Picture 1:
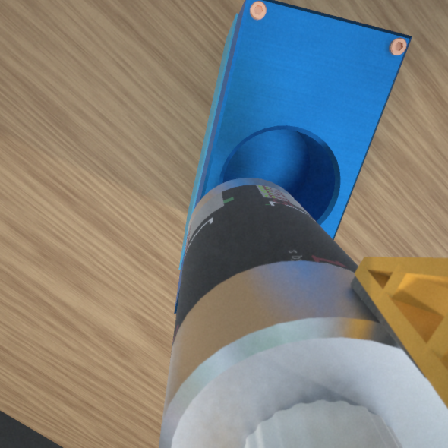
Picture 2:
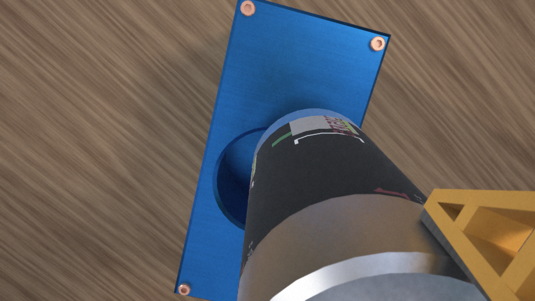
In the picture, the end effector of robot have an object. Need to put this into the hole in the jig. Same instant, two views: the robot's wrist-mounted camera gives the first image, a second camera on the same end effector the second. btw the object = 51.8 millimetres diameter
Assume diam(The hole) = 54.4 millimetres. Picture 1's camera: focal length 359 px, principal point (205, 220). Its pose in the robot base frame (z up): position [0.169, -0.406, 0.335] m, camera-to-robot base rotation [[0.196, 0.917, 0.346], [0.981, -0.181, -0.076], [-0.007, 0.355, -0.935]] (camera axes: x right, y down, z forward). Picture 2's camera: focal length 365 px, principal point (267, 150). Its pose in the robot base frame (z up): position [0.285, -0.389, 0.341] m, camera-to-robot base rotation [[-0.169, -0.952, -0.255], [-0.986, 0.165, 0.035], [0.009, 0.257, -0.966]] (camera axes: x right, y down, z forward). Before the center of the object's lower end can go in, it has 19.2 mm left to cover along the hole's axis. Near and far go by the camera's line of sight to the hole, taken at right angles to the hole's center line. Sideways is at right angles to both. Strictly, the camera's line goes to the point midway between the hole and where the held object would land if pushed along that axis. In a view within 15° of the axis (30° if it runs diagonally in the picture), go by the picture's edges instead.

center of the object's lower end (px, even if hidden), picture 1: (245, 234)
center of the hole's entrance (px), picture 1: (279, 187)
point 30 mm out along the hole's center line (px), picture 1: (293, 208)
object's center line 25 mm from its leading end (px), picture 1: (252, 256)
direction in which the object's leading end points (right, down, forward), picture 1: [0.00, -0.31, 0.95]
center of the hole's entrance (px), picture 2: (270, 183)
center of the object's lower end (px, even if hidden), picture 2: (311, 165)
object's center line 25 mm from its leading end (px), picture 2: (319, 188)
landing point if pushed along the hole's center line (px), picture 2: (306, 153)
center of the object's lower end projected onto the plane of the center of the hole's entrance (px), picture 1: (242, 218)
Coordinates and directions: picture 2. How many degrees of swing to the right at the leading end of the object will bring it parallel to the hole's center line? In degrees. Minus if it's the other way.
-1
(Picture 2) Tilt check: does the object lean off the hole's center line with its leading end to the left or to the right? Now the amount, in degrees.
right, 1 degree
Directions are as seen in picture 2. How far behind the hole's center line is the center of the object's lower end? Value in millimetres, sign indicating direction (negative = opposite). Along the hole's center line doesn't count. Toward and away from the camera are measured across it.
-11
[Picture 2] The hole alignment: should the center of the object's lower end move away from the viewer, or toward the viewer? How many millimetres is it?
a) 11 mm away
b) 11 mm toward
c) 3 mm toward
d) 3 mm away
a
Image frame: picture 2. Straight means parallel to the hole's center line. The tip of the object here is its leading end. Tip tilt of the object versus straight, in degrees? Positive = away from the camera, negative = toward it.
-3°
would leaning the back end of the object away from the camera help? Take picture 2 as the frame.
no
